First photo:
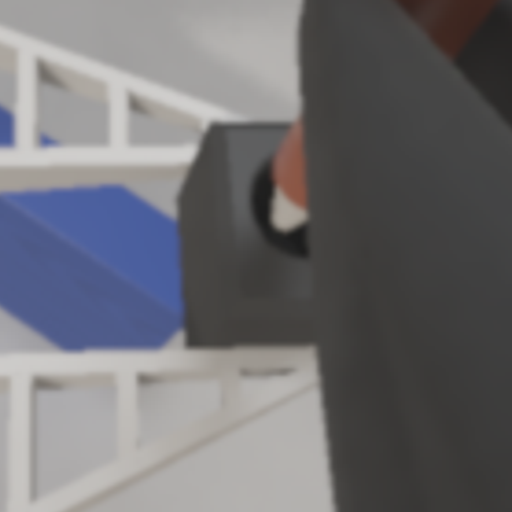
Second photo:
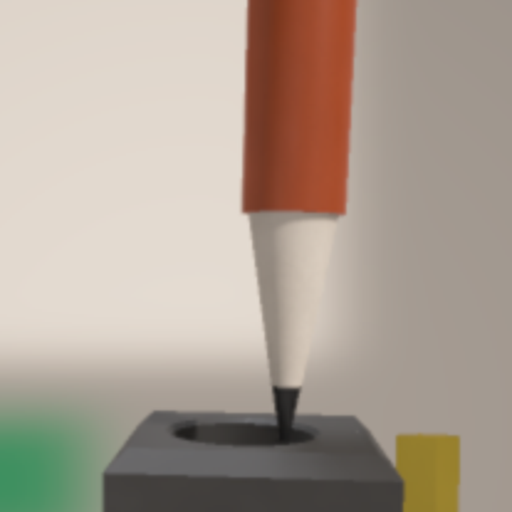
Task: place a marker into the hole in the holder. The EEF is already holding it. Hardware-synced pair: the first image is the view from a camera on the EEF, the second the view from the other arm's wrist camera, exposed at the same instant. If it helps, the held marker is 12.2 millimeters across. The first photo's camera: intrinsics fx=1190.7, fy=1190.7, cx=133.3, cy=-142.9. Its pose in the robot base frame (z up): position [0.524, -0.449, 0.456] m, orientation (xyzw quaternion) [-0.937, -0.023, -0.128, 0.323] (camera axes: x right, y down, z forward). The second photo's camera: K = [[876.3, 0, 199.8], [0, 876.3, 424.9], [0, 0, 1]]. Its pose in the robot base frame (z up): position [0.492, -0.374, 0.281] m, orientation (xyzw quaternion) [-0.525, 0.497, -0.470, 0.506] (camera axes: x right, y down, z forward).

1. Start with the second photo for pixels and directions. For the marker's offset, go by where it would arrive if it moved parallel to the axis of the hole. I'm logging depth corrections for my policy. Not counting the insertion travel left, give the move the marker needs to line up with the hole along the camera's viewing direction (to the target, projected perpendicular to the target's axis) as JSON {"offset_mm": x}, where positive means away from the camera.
{"offset_mm": 5.8}

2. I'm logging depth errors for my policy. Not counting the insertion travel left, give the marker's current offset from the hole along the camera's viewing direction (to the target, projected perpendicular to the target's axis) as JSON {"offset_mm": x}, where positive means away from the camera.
{"offset_mm": -5.8}

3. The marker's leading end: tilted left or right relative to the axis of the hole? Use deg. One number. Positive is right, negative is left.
-0.4
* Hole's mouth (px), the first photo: (305, 202)
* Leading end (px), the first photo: (275, 231)
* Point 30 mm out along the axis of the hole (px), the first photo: (353, 131)
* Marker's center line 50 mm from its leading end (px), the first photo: (356, 108)
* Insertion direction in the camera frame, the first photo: [-0.12, 0.59, 0.80]
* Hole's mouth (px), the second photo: (243, 430)
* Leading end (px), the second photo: (284, 439)
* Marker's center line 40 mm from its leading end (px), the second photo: (298, 94)
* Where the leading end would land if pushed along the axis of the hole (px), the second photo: (284, 440)
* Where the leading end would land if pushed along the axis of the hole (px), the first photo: (275, 232)
